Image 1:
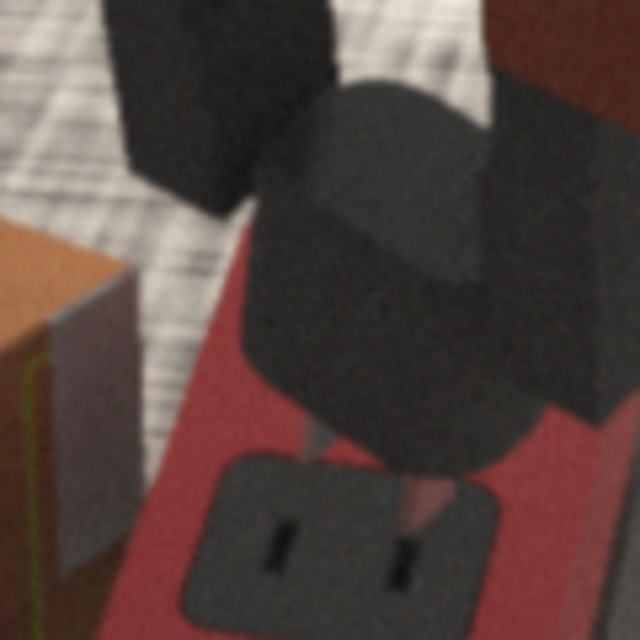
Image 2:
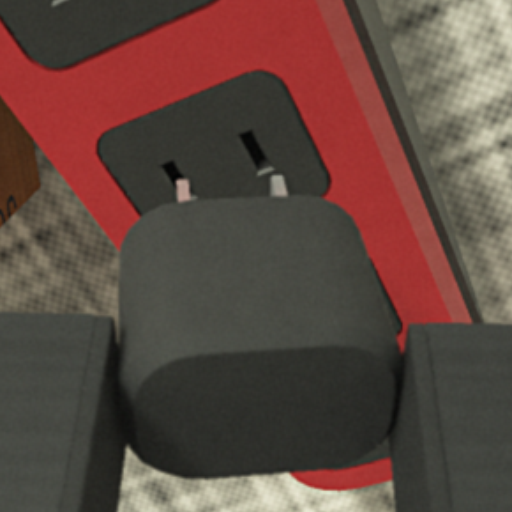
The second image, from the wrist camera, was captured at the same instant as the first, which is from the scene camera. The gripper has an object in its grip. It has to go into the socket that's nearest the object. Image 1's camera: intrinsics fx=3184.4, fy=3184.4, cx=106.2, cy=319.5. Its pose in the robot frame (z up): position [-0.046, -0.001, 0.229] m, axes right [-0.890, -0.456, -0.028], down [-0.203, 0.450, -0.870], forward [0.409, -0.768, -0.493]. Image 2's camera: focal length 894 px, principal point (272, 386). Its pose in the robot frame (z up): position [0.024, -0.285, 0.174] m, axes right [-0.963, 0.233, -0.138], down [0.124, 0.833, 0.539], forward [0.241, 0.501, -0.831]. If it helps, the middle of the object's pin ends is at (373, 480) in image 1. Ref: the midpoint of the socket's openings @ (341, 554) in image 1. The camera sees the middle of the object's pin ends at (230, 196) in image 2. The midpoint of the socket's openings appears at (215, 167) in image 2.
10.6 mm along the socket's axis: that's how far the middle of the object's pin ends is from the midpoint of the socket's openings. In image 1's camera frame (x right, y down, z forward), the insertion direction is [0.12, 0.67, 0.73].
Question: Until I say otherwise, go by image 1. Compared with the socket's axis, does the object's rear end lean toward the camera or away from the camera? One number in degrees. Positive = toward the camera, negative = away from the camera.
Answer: 1
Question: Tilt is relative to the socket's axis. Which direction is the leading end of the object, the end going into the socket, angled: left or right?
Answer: left
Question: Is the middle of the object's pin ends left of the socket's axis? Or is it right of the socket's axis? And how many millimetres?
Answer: Right, 4.0 mm
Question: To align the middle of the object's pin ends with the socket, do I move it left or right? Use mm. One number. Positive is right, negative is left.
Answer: -4.0
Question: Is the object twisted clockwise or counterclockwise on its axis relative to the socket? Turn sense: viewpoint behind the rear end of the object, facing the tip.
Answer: Clockwise
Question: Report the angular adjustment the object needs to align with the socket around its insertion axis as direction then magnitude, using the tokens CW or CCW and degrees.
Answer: CCW 26
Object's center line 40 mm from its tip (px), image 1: (421, 194)
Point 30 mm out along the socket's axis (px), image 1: (319, 356)
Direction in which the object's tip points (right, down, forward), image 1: [-0.05, 0.68, 0.74]
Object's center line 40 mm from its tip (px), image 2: (263, 402)
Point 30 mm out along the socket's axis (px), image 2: (203, 314)
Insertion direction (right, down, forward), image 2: [0.01, -0.76, 0.64]
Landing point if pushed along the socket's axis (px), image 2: (232, 150)
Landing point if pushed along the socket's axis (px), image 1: (379, 547)
